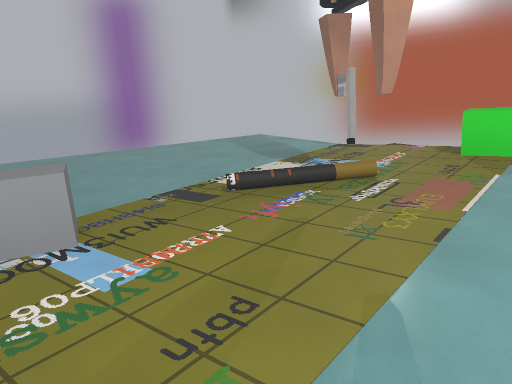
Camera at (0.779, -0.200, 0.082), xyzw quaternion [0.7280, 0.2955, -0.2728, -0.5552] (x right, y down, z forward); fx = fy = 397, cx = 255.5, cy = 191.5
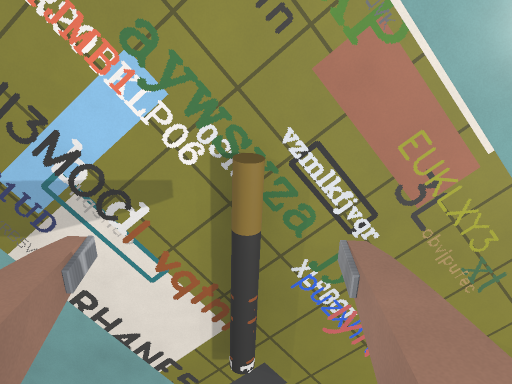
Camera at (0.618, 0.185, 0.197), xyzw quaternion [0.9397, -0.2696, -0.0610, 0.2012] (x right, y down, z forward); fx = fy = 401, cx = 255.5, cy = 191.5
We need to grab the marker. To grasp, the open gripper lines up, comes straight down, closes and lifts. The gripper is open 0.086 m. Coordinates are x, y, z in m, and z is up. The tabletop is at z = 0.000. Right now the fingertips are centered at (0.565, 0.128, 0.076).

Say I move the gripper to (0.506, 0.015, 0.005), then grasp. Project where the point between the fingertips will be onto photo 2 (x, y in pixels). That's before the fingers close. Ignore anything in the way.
(251, 356)

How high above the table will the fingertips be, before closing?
0.005 m

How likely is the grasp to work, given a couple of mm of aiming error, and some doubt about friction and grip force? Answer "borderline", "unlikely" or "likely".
likely

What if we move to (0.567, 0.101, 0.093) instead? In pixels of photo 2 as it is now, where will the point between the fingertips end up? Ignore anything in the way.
(262, 331)

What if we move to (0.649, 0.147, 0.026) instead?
(372, 53)

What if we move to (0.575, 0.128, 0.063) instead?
(243, 217)

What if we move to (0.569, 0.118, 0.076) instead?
(242, 263)
